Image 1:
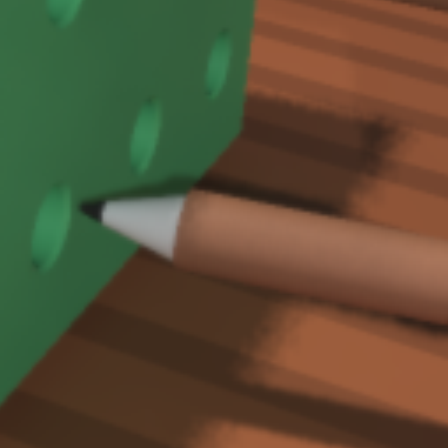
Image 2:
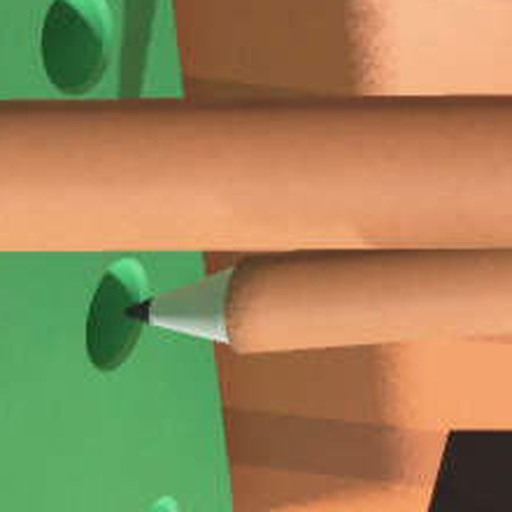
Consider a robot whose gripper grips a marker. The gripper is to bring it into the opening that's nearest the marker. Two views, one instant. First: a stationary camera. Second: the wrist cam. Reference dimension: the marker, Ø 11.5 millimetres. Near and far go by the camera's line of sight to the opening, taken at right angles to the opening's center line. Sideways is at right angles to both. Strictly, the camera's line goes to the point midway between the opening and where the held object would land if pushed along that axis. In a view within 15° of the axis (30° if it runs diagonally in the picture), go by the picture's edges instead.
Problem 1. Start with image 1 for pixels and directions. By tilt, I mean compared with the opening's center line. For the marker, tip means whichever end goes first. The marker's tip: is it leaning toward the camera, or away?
toward
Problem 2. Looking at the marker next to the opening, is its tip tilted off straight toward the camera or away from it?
Its tip is tilted off toward the camera.
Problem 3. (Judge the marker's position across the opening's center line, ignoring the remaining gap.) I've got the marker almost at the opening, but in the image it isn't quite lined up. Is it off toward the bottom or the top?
top
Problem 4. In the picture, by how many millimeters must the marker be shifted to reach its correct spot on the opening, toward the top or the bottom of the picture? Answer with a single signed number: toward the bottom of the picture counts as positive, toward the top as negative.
+3.7 mm
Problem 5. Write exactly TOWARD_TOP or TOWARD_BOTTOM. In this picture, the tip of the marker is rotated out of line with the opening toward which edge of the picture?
TOWARD_BOTTOM
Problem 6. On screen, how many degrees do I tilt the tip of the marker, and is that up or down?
2°, up
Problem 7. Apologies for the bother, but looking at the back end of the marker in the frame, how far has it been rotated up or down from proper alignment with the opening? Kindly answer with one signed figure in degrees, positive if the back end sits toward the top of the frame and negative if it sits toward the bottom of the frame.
+2°
